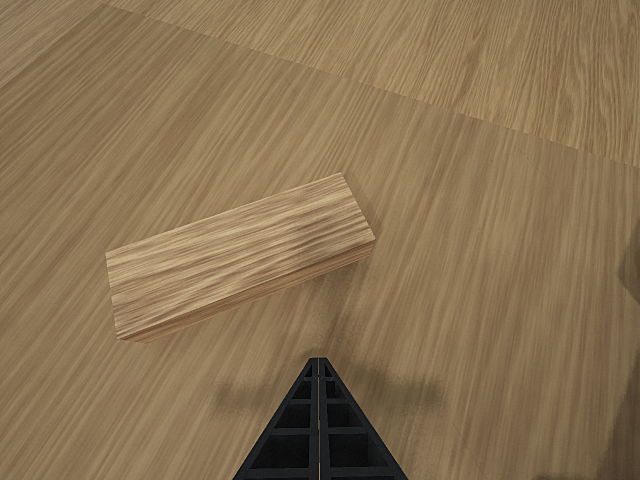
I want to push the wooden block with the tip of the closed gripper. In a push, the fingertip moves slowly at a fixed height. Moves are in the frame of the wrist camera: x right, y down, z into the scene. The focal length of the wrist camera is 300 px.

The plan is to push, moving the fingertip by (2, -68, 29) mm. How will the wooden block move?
It slides, and turns counterclockwise by about 25° (seen from above).

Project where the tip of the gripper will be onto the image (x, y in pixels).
(323, 210)

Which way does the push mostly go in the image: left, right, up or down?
up

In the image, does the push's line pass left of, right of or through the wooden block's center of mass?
Right of it

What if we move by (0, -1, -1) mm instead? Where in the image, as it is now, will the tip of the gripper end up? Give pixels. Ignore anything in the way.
(318, 362)

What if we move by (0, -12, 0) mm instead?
(318, 335)
